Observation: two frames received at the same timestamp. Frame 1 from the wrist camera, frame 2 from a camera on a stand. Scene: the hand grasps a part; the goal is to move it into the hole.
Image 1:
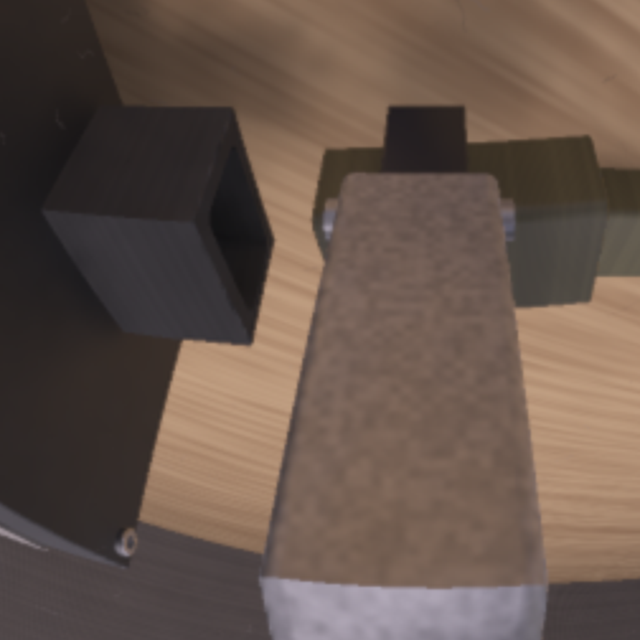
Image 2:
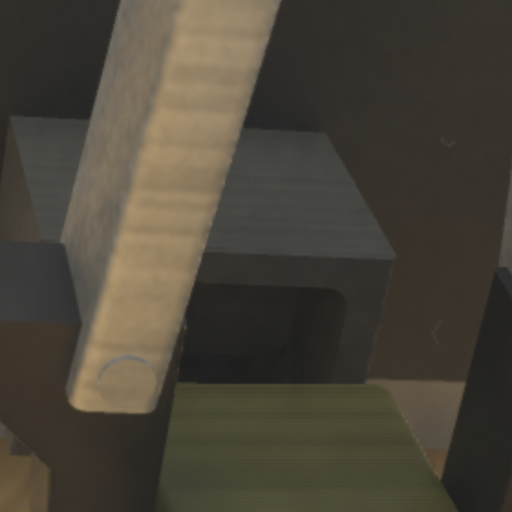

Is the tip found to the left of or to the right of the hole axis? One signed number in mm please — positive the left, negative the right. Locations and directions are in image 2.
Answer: 0
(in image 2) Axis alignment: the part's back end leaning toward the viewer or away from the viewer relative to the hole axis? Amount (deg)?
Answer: Away, 1 degree
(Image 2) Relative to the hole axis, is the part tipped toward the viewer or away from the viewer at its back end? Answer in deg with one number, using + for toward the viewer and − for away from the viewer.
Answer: -1
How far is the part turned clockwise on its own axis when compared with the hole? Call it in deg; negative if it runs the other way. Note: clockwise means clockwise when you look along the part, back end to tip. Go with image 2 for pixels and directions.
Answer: 0
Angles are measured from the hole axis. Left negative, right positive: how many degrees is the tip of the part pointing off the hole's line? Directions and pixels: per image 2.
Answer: -2°
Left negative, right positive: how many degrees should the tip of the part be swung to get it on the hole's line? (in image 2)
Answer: 2°
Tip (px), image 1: (333, 235)
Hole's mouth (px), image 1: (241, 232)
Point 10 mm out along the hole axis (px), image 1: (295, 234)
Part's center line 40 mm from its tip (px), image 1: (566, 224)
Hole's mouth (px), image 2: (201, 358)
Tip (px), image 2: (239, 457)
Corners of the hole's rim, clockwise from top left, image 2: (76, 277), (351, 288), (319, 434), (53, 427)
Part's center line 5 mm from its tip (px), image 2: (253, 490)
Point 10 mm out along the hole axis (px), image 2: (222, 415)
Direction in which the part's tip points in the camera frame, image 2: [-0.16, -0.43, 0.89]
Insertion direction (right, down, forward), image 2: [-0.12, -0.43, 0.89]
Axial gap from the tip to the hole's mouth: 17 mm
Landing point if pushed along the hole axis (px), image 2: (203, 358)
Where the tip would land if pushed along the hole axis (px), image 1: (241, 232)
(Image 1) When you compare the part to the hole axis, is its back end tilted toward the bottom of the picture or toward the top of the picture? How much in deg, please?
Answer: Up, 1 degree
